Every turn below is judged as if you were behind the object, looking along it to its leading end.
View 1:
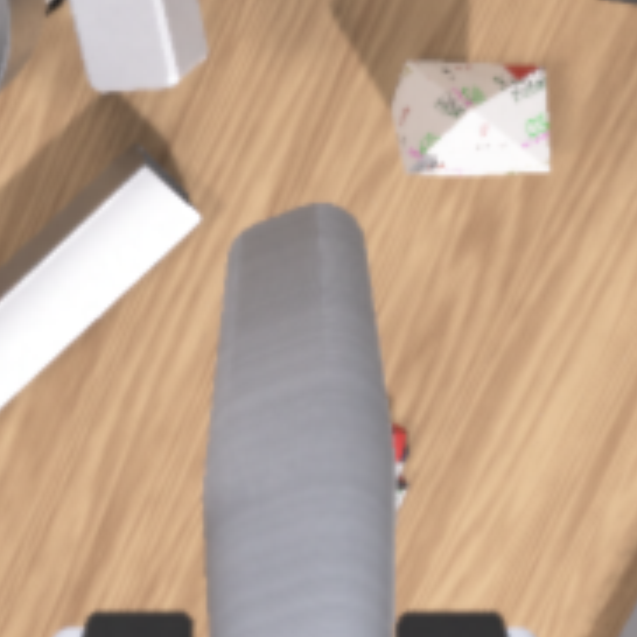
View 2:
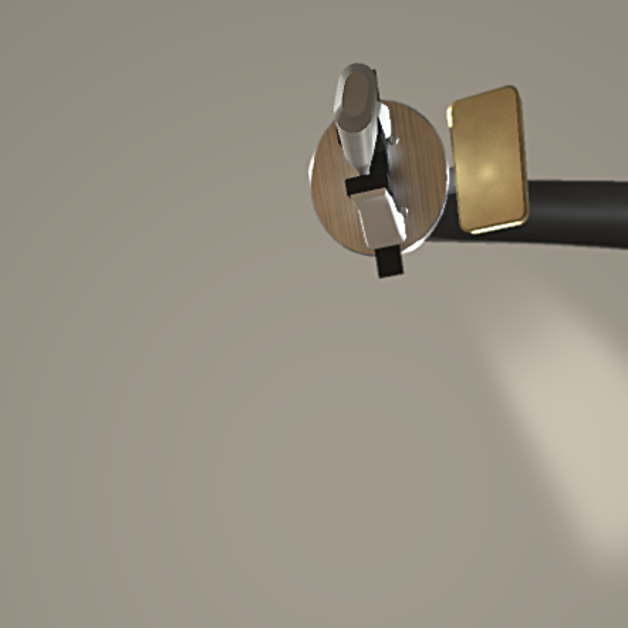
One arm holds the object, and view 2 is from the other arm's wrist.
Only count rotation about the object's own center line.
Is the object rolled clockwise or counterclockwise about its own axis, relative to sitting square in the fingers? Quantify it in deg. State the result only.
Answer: 22° counterclockwise
